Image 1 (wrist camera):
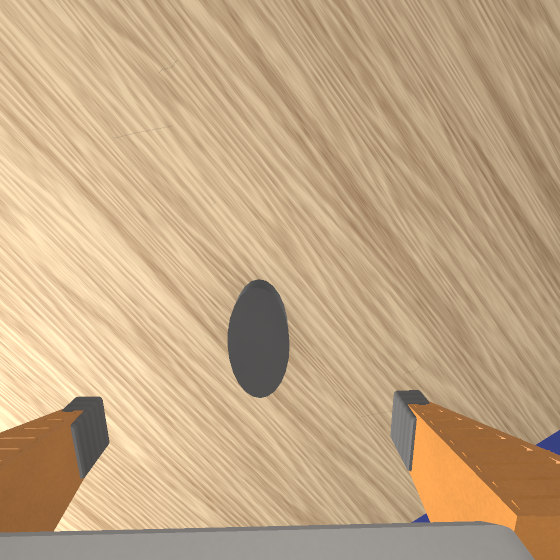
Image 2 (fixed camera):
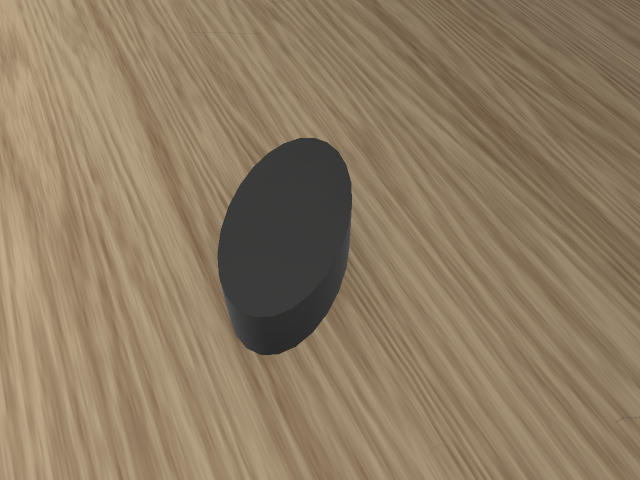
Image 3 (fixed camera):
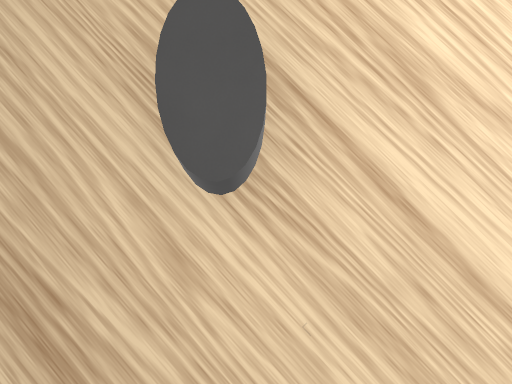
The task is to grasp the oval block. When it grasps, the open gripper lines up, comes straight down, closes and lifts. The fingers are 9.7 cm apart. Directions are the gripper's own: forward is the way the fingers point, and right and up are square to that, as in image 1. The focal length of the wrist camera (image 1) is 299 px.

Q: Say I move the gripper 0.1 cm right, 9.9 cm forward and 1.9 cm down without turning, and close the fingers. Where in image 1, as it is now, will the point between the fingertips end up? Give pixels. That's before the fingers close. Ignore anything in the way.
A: [264, 344]

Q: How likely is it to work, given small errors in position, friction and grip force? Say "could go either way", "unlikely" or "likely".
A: unlikely

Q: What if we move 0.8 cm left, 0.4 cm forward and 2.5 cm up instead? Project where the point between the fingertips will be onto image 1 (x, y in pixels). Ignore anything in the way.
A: [224, 345]

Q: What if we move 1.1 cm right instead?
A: [283, 416]

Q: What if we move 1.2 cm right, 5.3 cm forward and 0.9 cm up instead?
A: [281, 331]

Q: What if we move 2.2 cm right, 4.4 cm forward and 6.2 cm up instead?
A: [302, 225]
